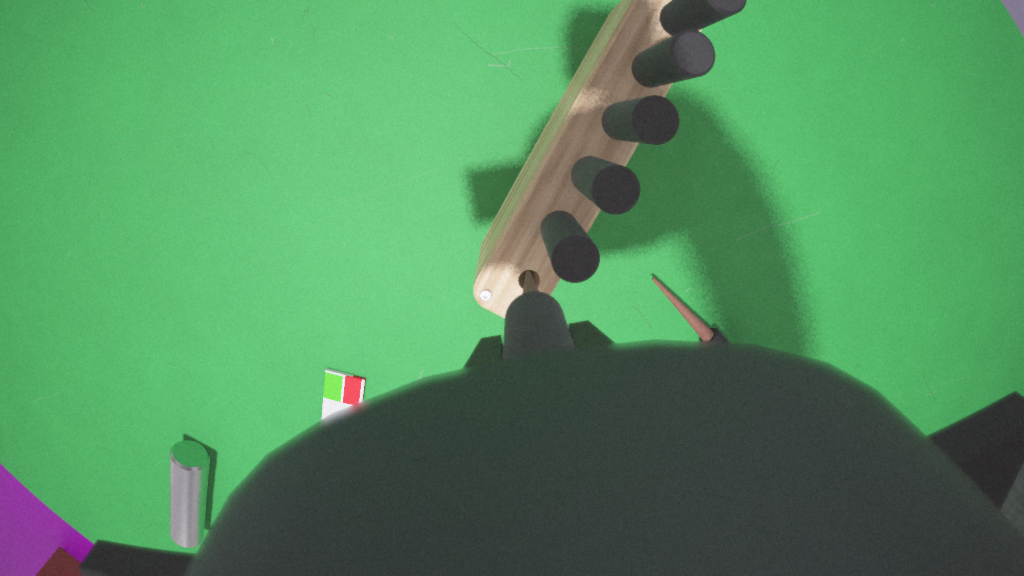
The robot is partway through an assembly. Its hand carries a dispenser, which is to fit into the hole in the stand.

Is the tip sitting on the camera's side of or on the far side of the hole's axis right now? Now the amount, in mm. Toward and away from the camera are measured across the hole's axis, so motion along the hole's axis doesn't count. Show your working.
Tip at (528, 273), hole at (529, 280)
Gap along the axis ≈ 19.2 mm
Pushed straight in, it lands at (525, 258)
Its miss has a component of 22.8 px towards the camera
Scale that way ≈ 2.67 px/mm
Offset = 22.8 / 2.67 = 8.5 mm
=> 8.5 mm to the camera's side
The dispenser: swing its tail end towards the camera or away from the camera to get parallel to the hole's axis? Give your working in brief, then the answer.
If it were straight, the dispenser would be seen about 17° from end-on
It's seen about 12° from end-on
Its tail end leans 17 - 12 = 5° towards the camera, so its tip points away from the camera
=> away
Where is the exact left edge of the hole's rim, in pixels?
(518, 282)
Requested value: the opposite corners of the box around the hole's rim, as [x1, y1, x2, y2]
[518, 269, 540, 290]
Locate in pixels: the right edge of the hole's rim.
(540, 278)
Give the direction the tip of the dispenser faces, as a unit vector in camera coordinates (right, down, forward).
[0.00, -0.22, 0.97]
